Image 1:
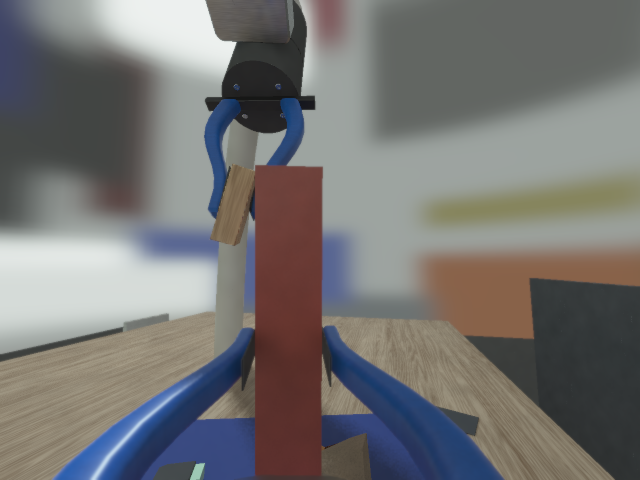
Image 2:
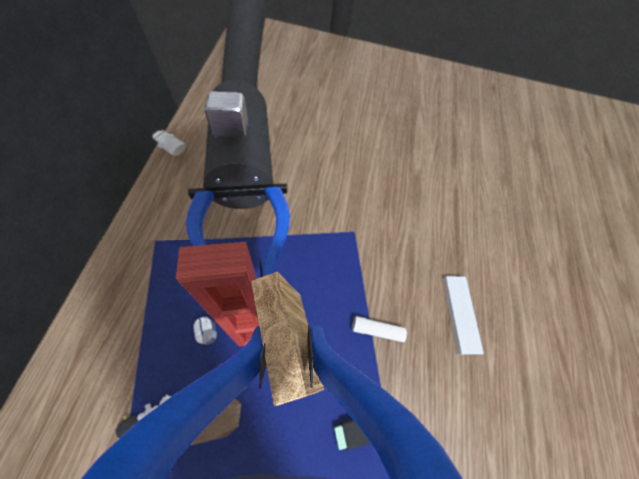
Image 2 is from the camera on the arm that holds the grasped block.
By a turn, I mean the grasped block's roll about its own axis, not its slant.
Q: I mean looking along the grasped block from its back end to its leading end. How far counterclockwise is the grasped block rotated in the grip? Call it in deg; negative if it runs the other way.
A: 16
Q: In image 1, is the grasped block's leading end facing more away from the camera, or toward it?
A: Toward
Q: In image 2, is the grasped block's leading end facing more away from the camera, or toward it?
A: Away
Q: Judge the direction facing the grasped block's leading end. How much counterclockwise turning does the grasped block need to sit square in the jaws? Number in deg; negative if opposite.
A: 16
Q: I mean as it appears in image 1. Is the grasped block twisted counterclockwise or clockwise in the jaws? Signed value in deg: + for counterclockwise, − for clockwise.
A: -16
